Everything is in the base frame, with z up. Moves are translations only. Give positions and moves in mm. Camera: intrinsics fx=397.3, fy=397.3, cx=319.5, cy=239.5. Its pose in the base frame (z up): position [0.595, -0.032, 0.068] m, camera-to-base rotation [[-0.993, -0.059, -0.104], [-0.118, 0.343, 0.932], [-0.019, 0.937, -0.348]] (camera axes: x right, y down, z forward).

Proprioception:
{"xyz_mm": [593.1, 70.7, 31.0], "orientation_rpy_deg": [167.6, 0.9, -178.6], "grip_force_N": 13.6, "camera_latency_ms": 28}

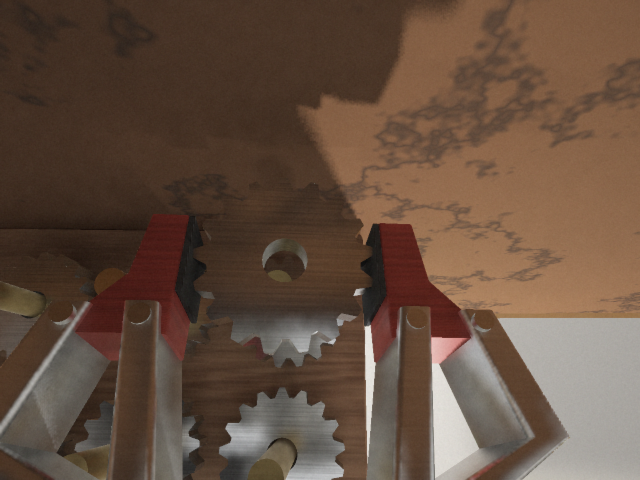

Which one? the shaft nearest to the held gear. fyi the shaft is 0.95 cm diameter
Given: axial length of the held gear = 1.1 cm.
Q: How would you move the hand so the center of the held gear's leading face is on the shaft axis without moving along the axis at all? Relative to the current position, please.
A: [3.7, 0.5, 0.7]
